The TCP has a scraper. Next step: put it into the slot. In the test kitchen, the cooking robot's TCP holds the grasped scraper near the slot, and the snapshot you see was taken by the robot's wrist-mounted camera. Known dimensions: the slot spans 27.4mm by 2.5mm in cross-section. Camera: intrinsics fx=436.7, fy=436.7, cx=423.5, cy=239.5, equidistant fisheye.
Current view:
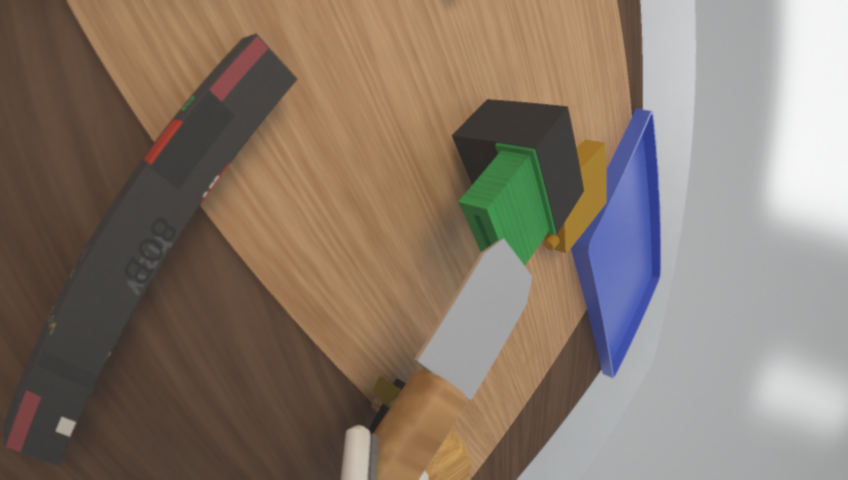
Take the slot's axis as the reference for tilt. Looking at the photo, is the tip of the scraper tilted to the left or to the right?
To the left.
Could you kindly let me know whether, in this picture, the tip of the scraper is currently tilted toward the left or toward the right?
The tip is tilted toward the left.
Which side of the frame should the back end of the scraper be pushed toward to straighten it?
Left
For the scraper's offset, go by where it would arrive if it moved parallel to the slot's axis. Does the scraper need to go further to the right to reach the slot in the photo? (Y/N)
N
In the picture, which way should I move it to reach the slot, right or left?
left
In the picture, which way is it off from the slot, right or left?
right
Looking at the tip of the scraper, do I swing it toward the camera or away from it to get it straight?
Away
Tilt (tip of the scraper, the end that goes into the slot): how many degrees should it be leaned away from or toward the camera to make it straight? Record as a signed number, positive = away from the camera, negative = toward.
4°
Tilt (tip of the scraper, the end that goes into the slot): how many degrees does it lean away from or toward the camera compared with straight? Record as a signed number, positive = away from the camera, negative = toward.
-4°
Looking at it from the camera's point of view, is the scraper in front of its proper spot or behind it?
front
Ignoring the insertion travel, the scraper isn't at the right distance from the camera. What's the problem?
It's too close to the camera.
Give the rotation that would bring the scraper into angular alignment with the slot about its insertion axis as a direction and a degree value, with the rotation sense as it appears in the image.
clockwise 13 deg
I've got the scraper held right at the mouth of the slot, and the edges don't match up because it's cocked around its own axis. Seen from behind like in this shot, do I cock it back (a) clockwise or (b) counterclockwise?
a
